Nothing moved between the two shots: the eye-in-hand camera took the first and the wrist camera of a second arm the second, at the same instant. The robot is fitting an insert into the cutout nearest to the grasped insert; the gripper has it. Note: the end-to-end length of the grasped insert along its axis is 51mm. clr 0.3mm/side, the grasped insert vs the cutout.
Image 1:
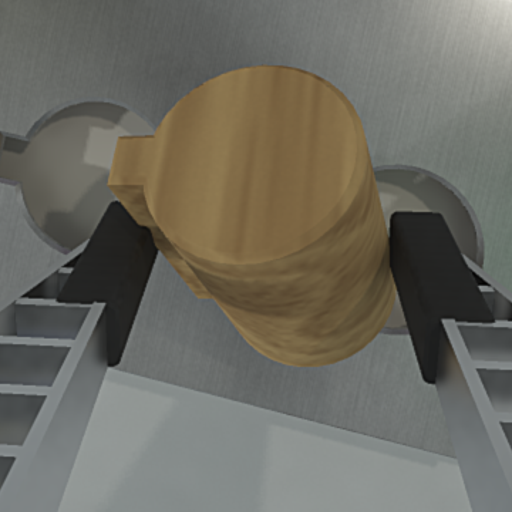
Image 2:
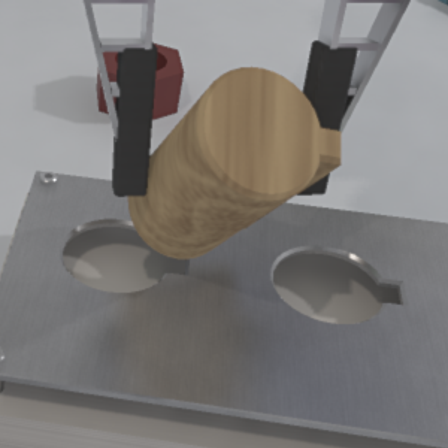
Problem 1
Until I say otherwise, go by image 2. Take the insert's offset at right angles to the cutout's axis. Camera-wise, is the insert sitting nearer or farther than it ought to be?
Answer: farther
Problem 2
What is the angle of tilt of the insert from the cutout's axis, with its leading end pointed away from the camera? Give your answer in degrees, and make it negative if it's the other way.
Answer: 30.3
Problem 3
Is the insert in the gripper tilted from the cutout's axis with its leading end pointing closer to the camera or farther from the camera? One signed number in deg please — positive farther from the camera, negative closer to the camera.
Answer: 30.3
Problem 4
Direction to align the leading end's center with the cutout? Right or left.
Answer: Left
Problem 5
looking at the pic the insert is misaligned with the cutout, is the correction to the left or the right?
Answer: to the left
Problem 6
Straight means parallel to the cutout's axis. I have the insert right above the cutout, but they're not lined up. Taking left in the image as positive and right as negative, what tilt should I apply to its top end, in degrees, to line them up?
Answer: 17.8°
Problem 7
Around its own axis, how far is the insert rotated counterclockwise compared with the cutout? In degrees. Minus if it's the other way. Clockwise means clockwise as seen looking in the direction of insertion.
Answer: 11.1
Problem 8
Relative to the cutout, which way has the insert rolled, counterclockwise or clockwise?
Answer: Counterclockwise
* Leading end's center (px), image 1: (310, 283)
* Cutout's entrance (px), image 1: (396, 249)
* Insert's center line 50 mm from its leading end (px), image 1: (249, 155)
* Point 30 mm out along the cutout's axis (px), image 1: (417, 277)
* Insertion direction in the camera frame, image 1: [0.11, -0.01, 0.99]
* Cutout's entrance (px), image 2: (116, 253)
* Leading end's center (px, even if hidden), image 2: (177, 207)
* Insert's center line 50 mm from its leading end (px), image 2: (262, 132)
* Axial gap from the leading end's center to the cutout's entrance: 14.4 mm
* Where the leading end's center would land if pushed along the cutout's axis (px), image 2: (170, 244)
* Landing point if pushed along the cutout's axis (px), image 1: (308, 269)
